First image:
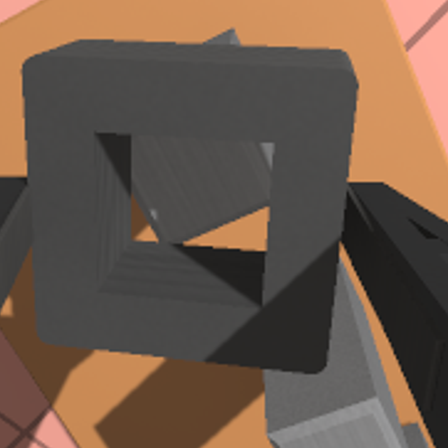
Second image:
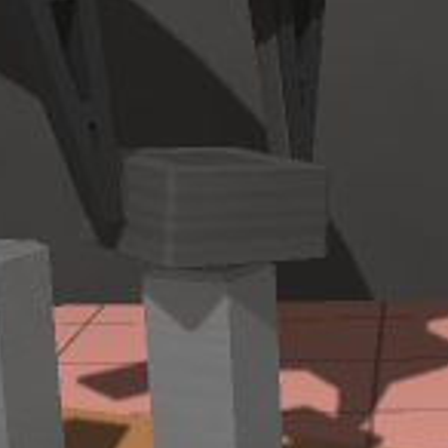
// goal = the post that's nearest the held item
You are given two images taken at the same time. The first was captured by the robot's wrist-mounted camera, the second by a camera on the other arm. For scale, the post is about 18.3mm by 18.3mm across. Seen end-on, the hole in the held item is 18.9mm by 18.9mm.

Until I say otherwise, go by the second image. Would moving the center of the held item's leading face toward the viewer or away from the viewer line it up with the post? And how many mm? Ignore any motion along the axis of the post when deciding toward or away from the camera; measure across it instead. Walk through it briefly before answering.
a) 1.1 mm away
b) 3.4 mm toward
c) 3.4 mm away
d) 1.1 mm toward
The second image: leading end at [201, 248], post at [208, 263]
The first image: leading end at [202, 178], post at [191, 173]
Let g be the gap along the axis, d the offset away from the second image's camera, and s the offset to the right in the second image
s ≈ -1.2 mm
In the second image it looks 2.8 mm out along the axis: 0.98 g + 0.21 d = 2.8
In the first image it looks 0.3 mm out along the axis: 0.31 g + 0.9 d - 0.31 s = 0.3
Solving: g = 3.1 mm, d = -1.1 mm
Answer: a

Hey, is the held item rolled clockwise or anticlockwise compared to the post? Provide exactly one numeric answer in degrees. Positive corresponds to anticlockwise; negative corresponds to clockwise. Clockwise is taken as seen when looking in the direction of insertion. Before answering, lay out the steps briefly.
Across its leading end, its midline runs from [119, 253] to [277, 243]
Matched to the post, that would run from [151, 260] to [246, 237]
So it's rolled about 28° clockwise
Answer: -28
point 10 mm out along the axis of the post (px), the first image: [185, 198]
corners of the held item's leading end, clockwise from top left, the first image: [71, 38], [352, 49], [324, 309], [79, 285]
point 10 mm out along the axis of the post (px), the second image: [206, 210]
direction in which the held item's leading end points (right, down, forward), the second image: [-0.05, 0.98, 0.21]
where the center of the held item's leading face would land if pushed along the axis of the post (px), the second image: [202, 264]
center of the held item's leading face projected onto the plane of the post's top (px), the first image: [203, 171]
